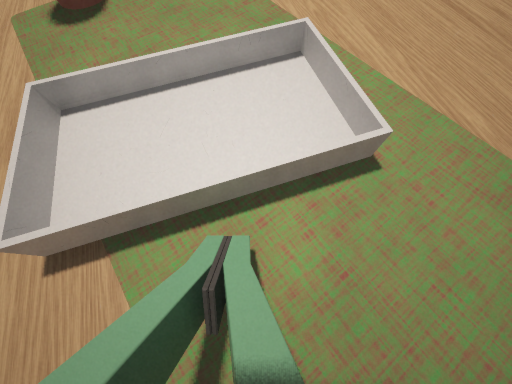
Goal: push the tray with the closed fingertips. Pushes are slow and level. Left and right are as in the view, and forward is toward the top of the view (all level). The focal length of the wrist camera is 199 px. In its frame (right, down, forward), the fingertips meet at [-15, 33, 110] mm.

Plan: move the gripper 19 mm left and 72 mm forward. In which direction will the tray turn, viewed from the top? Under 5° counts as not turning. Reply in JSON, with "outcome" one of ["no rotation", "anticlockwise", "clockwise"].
{"outcome": "no rotation"}
